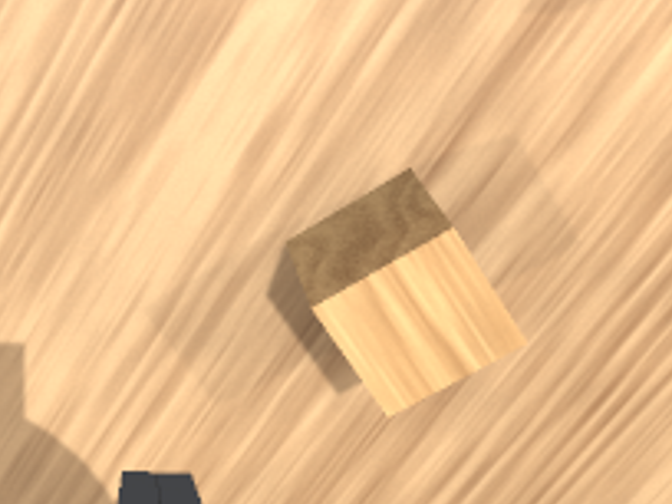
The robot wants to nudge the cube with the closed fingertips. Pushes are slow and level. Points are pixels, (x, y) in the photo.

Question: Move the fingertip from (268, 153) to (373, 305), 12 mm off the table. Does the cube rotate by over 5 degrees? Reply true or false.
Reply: true
